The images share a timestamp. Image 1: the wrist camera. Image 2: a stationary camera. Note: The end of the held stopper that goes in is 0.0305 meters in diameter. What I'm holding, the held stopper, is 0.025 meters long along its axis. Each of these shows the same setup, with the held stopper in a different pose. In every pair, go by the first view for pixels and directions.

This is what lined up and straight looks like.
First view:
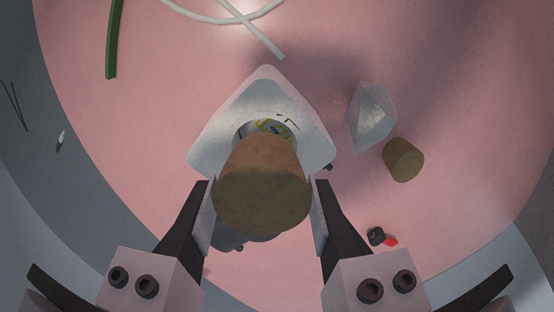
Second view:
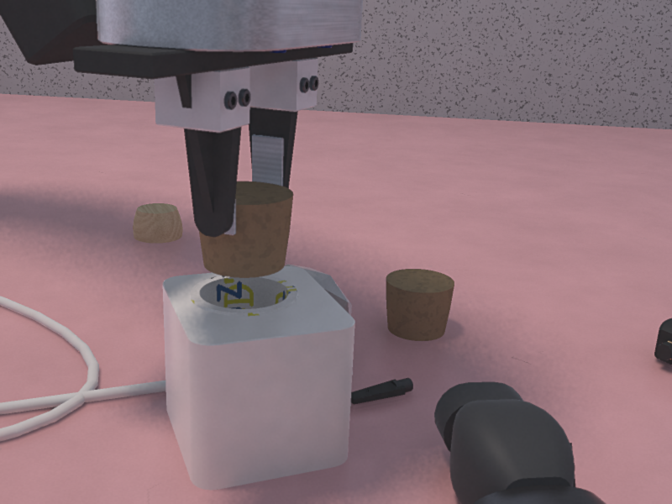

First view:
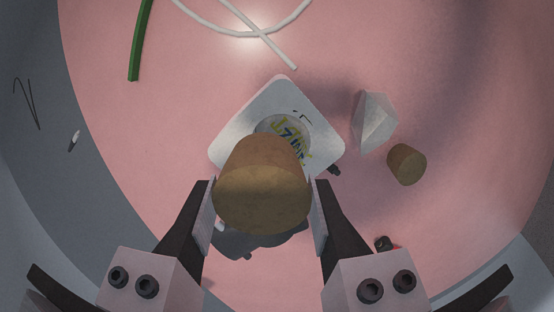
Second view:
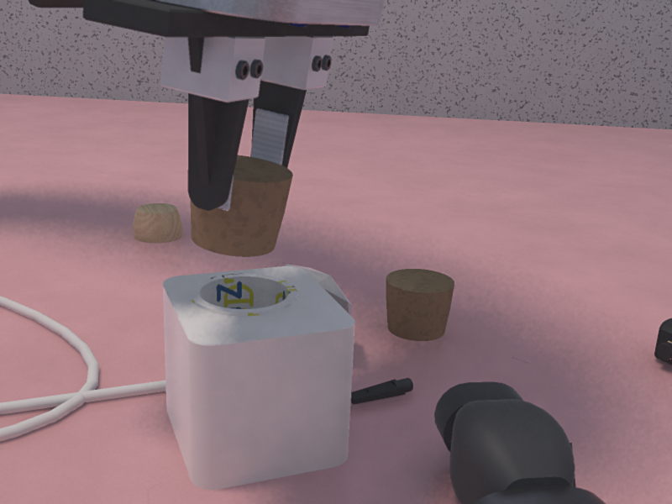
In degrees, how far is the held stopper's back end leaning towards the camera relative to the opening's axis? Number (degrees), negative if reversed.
-7
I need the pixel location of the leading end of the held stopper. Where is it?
[263, 161]
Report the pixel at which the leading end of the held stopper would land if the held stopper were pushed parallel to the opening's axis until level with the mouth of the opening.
[266, 143]

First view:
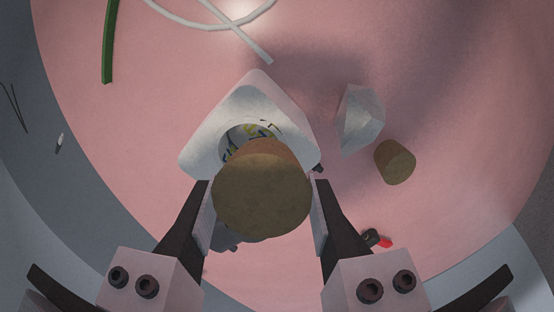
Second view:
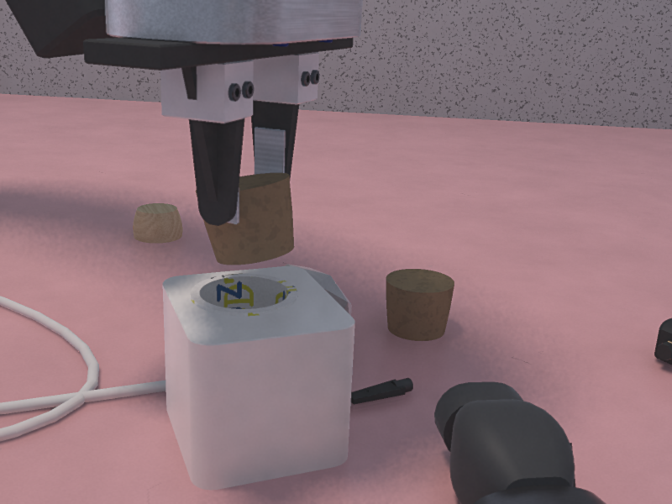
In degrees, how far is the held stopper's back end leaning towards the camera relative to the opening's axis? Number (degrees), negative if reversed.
+11
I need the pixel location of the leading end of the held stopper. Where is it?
[264, 168]
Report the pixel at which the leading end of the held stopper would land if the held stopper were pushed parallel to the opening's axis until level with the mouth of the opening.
[265, 153]
